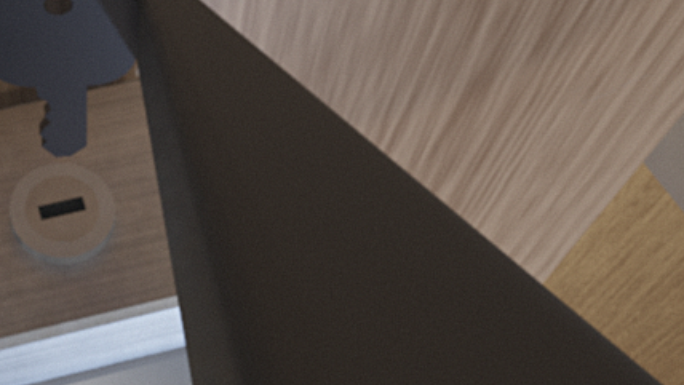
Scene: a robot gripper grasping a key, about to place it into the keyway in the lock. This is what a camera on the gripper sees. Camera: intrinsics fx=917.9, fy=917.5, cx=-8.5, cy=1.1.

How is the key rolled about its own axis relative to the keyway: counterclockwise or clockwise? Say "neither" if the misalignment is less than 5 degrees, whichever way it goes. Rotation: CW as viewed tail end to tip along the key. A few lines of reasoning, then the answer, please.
Across its tip, its midline runs from (55, 151) to (69, 151)
Matched to the keyway, that would run from (55, 152) to (69, 149)
So it's rolled about 14° clockwise
So: clockwise
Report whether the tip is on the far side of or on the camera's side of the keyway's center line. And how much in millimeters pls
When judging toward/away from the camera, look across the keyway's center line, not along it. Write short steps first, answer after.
Tip at (62, 151), keyway at (62, 208)
Gap along the axis ≈ 24.8 mm
Pushed straight in, it lands at (63, 224)
Its miss has a component of 15.9 px towards the camera
Scale that way ≈ 4.85 px/mm
Offset = 15.9 / 4.85 = 3.3 mm
So: camera's side, 3.3 mm
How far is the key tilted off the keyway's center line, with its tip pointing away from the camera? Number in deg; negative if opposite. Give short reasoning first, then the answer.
If it were straight, the key would be seen about 33° from end-on
It's seen about 35° from end-on
Its tail end leans 35 - 33 = 2° away from the camera, so its tip points towards the camera
So: -2
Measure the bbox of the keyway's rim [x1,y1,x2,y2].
[37, 196, 86, 220]
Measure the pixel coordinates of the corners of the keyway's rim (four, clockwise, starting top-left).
(37, 206), (82, 196), (86, 210), (41, 220)
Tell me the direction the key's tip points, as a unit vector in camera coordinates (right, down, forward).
[0.07, 0.69, 0.72]
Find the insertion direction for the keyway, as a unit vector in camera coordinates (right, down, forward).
[0.07, 0.67, 0.74]
